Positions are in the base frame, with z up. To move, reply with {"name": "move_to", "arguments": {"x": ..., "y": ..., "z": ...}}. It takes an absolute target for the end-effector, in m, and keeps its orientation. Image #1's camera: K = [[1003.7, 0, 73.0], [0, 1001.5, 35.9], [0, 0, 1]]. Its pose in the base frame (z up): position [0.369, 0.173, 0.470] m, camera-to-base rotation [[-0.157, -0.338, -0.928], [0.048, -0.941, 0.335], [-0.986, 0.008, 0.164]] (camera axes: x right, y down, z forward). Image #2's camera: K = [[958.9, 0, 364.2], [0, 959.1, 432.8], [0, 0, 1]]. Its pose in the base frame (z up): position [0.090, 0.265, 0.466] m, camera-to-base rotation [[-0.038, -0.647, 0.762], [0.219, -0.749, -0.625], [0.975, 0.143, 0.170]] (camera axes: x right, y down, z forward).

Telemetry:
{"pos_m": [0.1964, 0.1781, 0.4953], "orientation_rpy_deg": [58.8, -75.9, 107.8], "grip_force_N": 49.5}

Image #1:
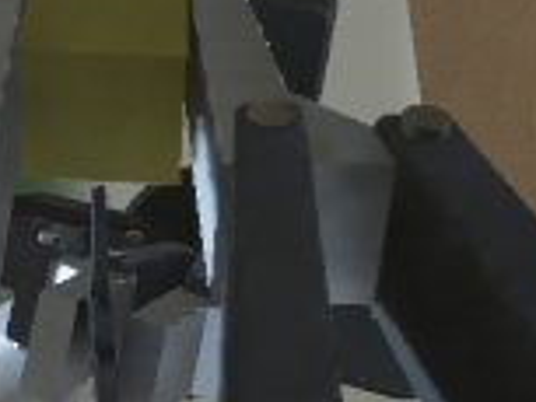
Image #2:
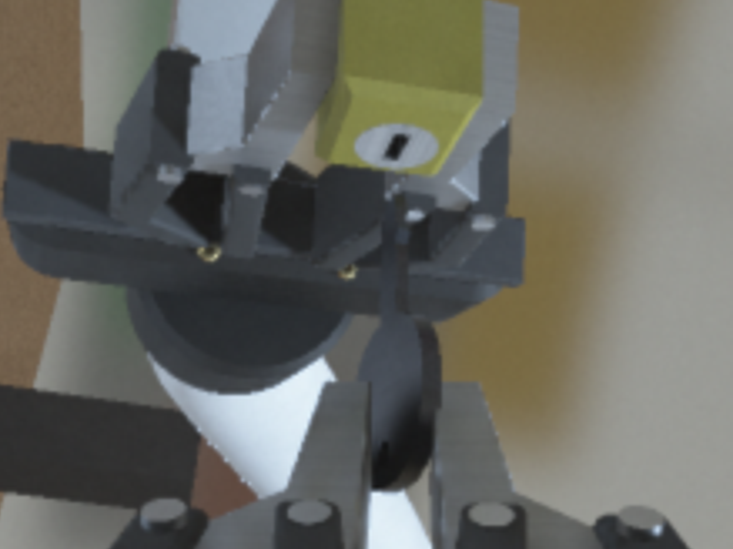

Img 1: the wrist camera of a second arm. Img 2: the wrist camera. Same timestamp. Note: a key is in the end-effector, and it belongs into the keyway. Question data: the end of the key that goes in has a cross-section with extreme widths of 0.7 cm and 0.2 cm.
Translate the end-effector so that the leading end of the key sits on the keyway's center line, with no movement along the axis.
{"name": "move_to", "arguments": {"x": 0.1964, "y": 0.1781, "z": 0.4952}}
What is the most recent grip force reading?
49.5 N
